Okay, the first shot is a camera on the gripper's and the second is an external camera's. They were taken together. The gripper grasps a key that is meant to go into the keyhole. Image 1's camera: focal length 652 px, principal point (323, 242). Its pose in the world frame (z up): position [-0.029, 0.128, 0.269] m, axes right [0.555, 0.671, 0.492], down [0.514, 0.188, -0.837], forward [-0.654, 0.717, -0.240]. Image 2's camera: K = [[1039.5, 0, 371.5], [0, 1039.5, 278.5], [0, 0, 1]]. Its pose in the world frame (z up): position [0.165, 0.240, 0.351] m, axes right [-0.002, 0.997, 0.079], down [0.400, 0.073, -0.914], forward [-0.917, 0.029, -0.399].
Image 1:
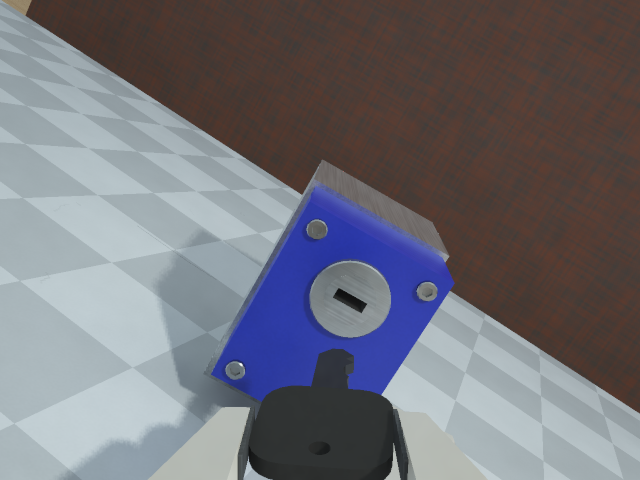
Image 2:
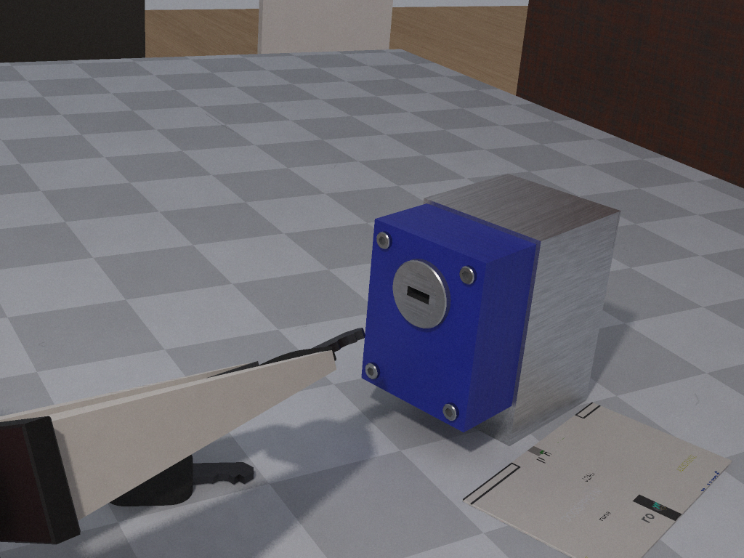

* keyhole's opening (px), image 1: (350, 300)
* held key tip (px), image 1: (337, 353)
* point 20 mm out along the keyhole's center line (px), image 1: (348, 327)
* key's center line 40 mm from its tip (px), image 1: (319, 457)
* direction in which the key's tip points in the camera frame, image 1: [0.10, -0.30, 0.95]
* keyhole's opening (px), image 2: (418, 295)
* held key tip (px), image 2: (361, 332)
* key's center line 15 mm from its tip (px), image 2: (325, 349)
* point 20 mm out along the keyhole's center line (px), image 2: (375, 311)
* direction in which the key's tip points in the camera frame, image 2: [0.70, -0.31, 0.65]
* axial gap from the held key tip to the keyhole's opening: 25.4 mm
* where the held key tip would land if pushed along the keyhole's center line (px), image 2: (416, 309)
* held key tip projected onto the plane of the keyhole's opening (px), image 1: (340, 315)
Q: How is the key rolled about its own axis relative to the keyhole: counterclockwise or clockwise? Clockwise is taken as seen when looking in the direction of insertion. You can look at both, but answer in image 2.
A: counterclockwise
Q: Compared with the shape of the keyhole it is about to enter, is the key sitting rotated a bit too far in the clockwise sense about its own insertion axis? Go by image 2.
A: No
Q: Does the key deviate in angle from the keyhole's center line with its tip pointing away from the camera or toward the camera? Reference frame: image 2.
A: toward
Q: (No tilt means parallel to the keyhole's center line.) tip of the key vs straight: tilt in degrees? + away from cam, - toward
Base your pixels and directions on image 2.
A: -3°
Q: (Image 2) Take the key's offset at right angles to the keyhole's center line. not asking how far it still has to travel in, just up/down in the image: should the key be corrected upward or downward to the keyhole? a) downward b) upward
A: b
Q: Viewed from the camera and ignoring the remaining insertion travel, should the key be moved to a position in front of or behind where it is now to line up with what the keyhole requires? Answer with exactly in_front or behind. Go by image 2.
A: in_front
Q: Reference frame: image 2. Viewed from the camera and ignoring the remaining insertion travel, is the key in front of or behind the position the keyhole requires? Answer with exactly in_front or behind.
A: behind
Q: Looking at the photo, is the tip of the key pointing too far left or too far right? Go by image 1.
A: It's pointing too far right.
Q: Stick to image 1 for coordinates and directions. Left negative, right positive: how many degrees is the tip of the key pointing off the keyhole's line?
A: 3°
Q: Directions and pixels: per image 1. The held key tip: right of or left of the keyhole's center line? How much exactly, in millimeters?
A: left, 2.3 mm
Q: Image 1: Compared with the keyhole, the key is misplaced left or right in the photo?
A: Left
